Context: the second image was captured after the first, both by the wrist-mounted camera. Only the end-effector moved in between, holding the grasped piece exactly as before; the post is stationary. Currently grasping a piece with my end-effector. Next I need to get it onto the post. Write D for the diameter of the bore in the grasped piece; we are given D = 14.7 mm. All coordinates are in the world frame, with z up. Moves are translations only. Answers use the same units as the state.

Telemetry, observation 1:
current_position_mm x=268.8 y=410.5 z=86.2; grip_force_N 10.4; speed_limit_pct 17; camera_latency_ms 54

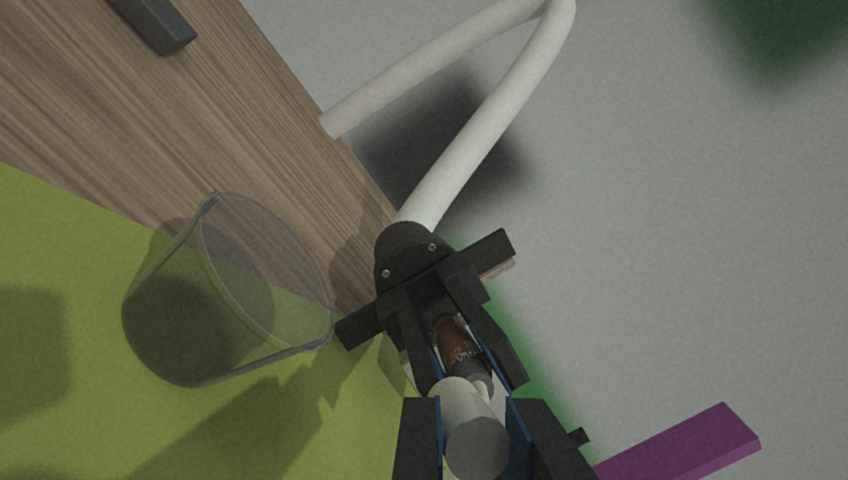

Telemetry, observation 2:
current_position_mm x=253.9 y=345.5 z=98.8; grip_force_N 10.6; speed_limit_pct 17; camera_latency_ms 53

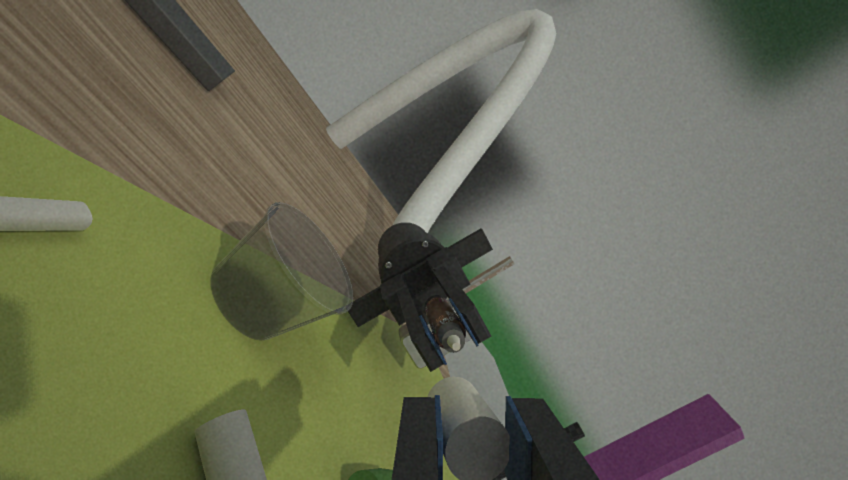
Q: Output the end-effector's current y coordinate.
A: 345.5 mm

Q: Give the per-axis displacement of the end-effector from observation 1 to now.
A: x=-14.9 y=-65.0 z=12.6
